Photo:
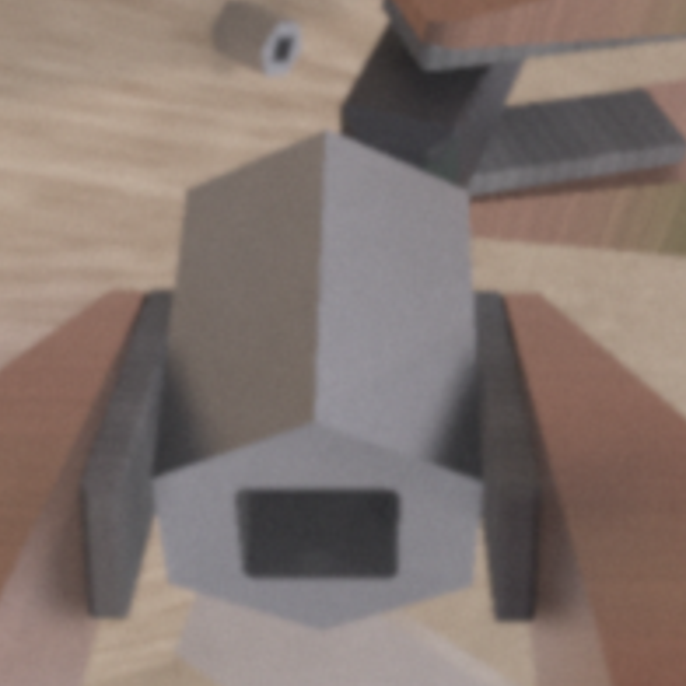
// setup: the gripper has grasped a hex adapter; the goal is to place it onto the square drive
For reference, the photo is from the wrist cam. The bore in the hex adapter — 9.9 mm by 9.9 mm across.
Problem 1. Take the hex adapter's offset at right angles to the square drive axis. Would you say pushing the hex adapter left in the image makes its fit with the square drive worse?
Yes
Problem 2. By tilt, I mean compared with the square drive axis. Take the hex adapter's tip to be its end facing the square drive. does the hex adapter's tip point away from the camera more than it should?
yes
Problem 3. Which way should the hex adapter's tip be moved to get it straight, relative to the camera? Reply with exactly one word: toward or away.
toward
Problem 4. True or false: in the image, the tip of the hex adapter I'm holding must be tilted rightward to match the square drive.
True
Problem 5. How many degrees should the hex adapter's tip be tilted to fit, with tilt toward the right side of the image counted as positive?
18°
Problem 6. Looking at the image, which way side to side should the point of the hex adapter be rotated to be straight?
Right
